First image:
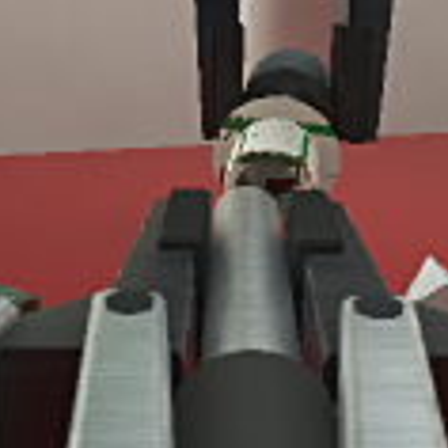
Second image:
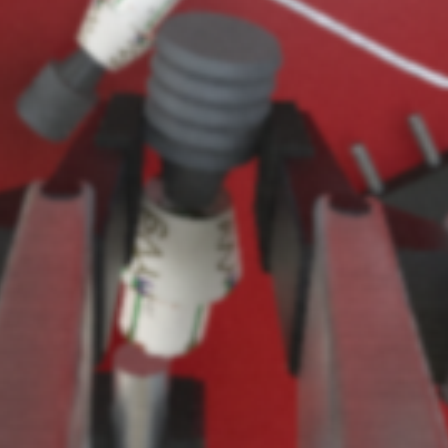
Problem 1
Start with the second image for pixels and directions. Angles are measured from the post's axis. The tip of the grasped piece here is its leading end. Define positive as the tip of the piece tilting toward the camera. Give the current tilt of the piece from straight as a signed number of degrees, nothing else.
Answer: -7.2
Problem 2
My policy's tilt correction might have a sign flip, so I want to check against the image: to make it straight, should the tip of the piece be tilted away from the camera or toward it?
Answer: The tip should be tilted toward the camera.
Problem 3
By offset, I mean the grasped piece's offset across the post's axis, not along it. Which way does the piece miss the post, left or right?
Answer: right
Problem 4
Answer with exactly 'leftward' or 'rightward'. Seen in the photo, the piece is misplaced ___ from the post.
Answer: rightward
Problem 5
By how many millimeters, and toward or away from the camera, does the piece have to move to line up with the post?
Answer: 1.6 mm away from the camera.
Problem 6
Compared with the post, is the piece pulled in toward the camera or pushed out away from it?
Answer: Pulled in
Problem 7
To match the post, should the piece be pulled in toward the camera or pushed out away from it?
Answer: Pushed out
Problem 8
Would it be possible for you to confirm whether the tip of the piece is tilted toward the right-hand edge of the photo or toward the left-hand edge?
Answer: It is tilted toward the left-hand edge.
